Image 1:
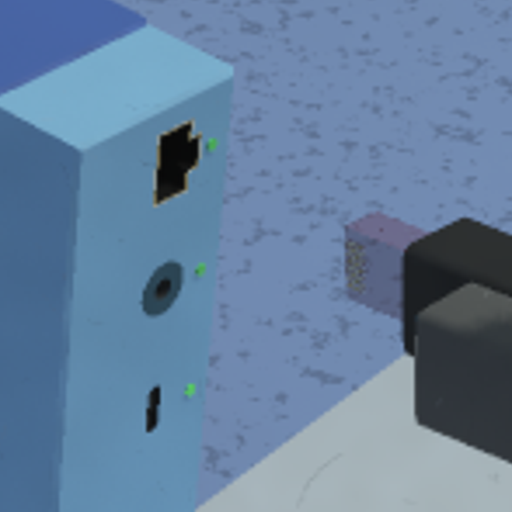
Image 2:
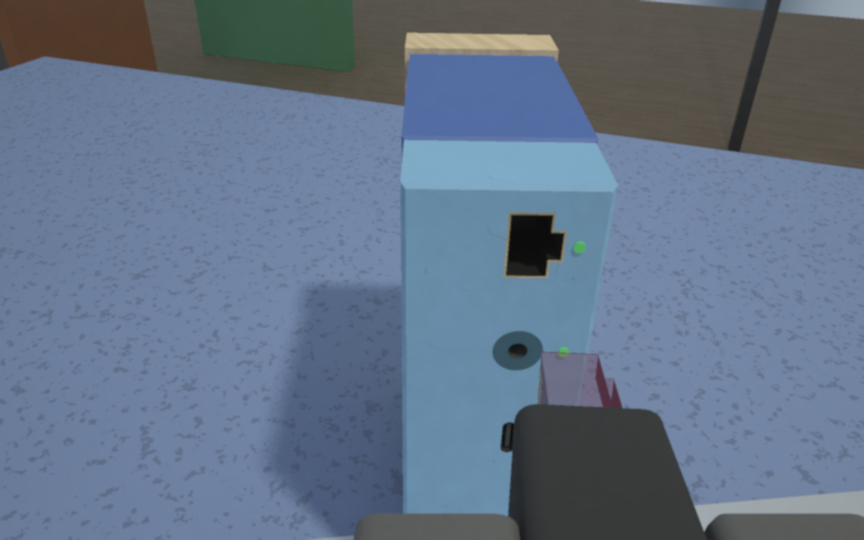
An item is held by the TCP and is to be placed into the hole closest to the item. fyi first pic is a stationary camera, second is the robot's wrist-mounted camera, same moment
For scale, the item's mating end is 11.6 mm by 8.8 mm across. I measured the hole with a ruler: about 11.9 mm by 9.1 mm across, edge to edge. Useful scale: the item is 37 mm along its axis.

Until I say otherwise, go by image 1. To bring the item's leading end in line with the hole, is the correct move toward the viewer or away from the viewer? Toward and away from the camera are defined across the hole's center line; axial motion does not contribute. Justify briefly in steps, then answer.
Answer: Image 1: tip at (360, 254), hole at (172, 163)
Image 2: tip at (565, 392), hole at (528, 246)
Let g be the gap along the axis, d the offset away from image 1's camera, and s the offset downward in image 1
s ≈ -1.0 mm
In image 1 it looks 30.4 mm out along the axis: 0.83 g + 0.56 d = 30.4
In image 2 it looks 0.3 mm across the axis (right is positive): 0.58 d - 0.81 s = 0.3
Solving: g = 37.2 mm, d = -0.9 mm
Answer: away
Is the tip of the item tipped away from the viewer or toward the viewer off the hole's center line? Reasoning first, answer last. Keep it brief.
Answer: Tip at (360, 254)
10 mm back along its center line: (409, 274)
If it were straight, that would be at (412, 281)
The difference has a component of 5.2 px toward the viewer
At about 3.5 px/mm, that's 5.2 / 3.5 = 1.5 mm
Its back end leans asin(1.5 / 10) = 9° that way, so its tip points away from the viewer
Answer: away
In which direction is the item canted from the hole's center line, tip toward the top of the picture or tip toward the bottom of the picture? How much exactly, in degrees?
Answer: down, 4°
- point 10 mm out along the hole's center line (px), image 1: (221, 189)
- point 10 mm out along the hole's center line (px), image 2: (536, 278)
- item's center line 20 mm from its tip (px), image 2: (586, 512)
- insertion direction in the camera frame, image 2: [0.00, -0.54, 0.84]
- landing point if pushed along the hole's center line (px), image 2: (528, 239)
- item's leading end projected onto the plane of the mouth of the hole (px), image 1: (172, 155)
